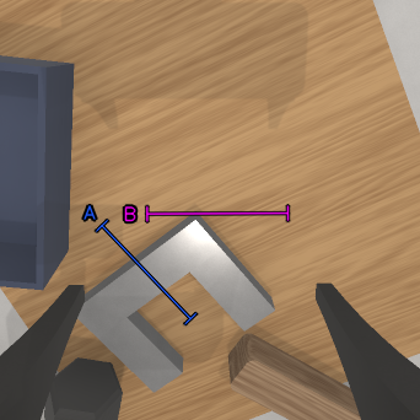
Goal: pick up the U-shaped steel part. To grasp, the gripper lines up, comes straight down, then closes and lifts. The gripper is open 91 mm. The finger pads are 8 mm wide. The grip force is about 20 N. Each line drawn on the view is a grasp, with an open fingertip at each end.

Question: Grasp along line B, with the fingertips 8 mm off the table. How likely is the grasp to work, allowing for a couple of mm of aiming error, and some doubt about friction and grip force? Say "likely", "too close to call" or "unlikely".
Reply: unlikely
